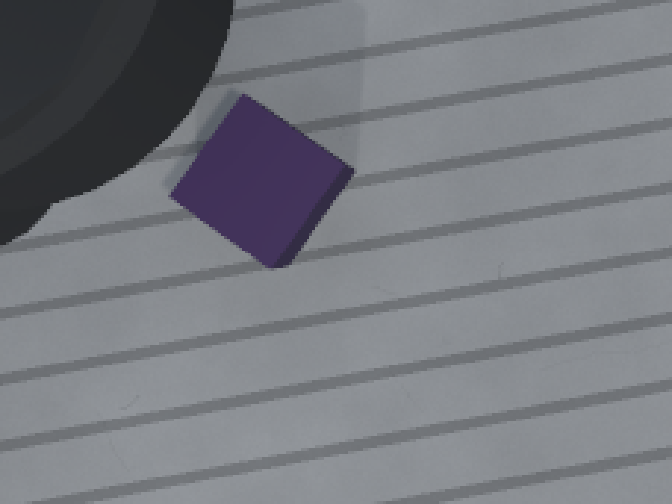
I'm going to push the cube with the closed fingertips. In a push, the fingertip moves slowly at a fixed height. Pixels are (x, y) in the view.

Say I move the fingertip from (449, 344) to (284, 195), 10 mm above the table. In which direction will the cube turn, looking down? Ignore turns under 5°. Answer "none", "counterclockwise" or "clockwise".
none
